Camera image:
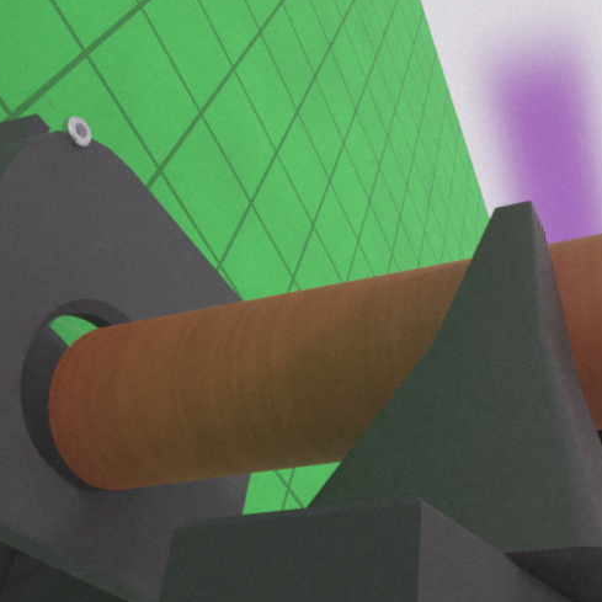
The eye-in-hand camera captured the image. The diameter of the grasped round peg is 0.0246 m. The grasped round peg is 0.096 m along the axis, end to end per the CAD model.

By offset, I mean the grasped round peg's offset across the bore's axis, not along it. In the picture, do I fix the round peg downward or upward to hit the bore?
Fix it upward in the picture.

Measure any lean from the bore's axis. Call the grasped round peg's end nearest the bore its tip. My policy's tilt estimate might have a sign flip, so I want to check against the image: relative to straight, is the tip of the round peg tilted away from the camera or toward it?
The tip is tilted away from the camera.
